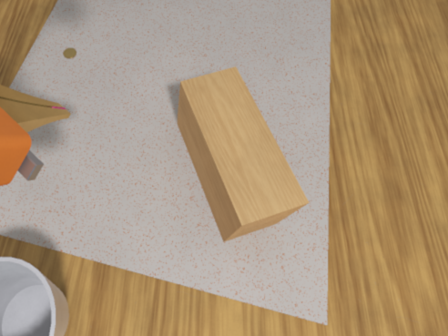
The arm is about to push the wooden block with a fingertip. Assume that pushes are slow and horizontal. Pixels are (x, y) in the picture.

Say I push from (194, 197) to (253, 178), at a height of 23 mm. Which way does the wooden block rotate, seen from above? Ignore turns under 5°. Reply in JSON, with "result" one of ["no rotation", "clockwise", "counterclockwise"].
{"result": "counterclockwise"}
